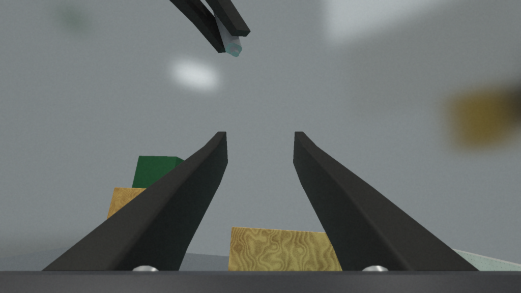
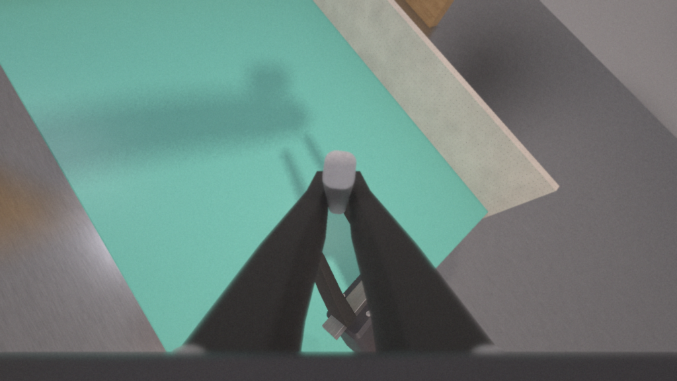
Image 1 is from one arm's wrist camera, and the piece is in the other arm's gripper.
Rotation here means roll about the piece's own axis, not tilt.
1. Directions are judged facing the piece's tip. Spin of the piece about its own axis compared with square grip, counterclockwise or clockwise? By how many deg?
counterclockwise, 7°
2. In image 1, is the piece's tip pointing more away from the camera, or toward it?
toward
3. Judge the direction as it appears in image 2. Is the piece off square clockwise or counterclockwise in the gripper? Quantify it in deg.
clockwise, 7°
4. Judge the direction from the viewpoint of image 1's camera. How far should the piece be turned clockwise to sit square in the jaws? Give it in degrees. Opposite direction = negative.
7
